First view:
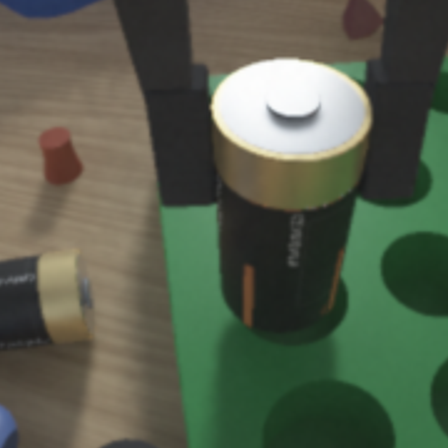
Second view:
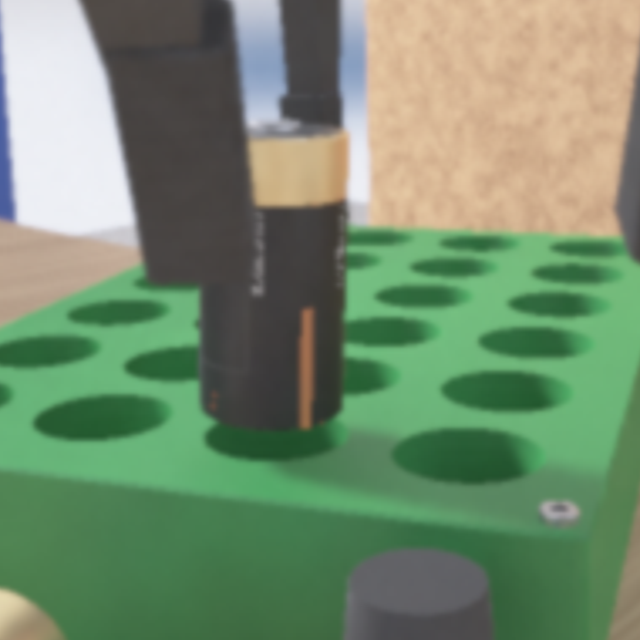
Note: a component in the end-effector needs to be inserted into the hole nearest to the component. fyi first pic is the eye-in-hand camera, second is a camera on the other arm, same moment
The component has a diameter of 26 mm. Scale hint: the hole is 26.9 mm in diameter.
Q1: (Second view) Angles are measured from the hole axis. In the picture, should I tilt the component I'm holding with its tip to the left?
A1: No
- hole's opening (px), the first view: (291, 296)
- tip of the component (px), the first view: (278, 283)
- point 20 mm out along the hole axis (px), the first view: (295, 239)
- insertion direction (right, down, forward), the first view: [0.02, 0.71, 0.71]
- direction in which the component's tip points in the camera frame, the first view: [0.01, 0.68, 0.74]
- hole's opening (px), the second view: (276, 434)
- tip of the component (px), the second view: (271, 406)
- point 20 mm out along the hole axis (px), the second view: (273, 329)
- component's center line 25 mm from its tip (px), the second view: (273, 271)
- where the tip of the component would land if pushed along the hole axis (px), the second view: (273, 440)
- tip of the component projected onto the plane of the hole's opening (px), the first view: (277, 300)
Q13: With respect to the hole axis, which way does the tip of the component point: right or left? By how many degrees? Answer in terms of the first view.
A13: 1 degree left
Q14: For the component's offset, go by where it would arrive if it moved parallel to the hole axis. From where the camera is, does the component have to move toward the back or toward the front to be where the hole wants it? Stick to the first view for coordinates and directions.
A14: back
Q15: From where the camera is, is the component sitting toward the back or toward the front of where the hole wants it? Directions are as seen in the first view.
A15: front
